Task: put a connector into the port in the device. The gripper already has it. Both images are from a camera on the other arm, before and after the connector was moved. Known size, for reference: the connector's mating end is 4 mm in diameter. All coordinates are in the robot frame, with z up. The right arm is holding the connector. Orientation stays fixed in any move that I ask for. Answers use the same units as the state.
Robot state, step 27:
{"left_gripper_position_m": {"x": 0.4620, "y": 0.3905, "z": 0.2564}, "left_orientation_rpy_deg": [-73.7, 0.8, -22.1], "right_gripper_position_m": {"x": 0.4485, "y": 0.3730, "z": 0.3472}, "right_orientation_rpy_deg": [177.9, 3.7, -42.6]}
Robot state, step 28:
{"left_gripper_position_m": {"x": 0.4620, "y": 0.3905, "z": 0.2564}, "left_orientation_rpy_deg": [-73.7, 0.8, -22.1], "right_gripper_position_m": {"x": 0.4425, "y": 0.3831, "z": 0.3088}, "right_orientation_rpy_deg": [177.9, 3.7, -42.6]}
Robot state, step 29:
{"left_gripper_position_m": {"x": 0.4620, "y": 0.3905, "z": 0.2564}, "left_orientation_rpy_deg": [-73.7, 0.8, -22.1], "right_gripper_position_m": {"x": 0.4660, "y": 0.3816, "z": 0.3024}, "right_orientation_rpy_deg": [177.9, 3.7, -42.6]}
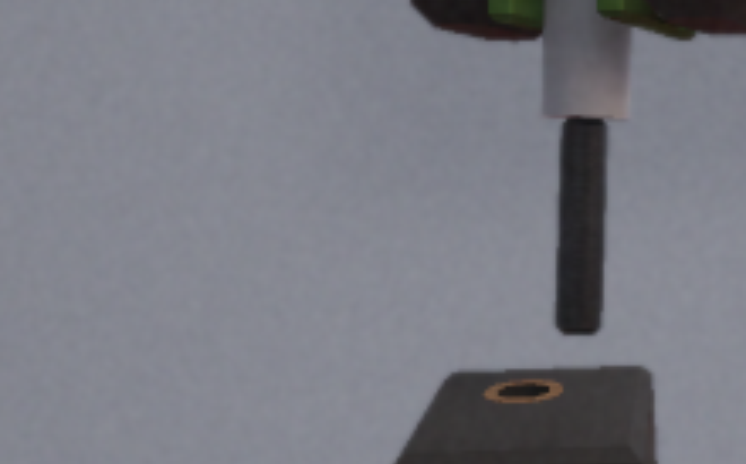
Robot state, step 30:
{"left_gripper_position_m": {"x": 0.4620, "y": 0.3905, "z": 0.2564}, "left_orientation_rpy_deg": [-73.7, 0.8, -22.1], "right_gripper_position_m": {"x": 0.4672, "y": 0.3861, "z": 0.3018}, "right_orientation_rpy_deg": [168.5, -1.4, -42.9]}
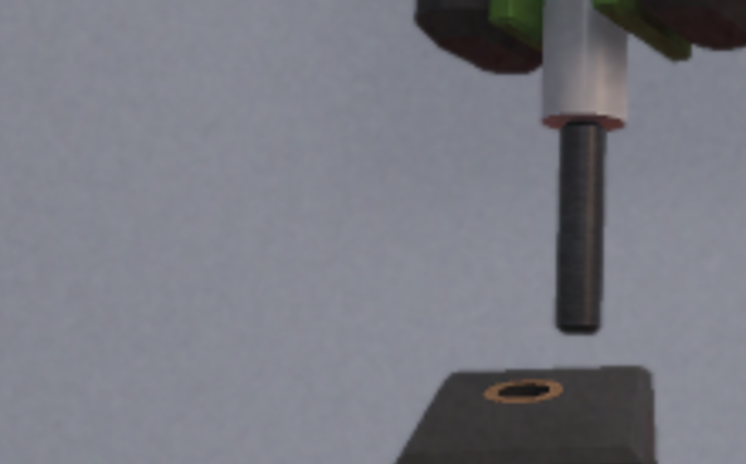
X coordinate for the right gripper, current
0.4672 m
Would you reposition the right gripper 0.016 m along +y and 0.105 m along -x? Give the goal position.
{"x": 0.3622, "y": 0.4021, "z": 0.3018}
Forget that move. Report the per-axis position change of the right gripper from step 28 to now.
{"x": 0.0247, "y": 0.0030, "z": -0.0070}
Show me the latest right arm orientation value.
[168.5, -1.4, -42.9]
